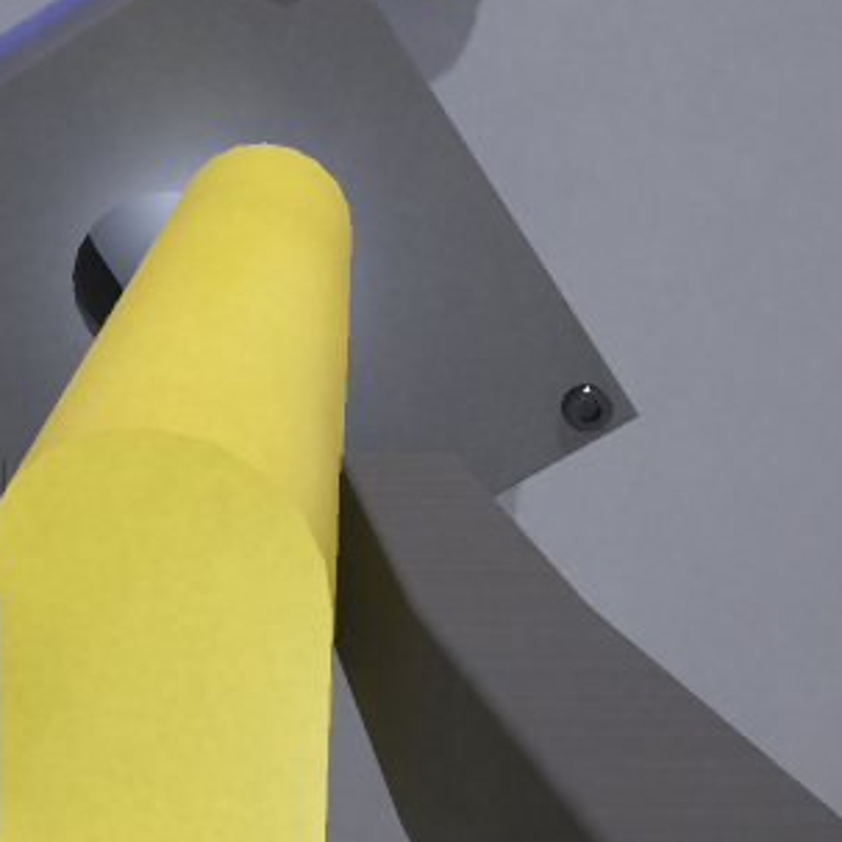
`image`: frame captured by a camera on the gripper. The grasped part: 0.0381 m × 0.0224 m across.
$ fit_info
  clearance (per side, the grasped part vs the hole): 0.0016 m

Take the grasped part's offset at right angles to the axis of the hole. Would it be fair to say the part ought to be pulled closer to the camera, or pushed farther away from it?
pushed
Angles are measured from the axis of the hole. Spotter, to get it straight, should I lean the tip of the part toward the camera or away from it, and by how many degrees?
Toward the camera, 3°
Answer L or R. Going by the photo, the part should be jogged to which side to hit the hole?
L
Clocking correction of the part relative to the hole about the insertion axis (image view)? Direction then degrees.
CCW 34 deg
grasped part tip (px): (261, 287)
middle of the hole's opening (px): (196, 328)
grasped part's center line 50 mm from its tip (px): (226, 420)
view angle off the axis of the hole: 18°
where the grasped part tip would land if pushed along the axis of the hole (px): (255, 267)
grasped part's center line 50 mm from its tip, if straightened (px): (304, 436)
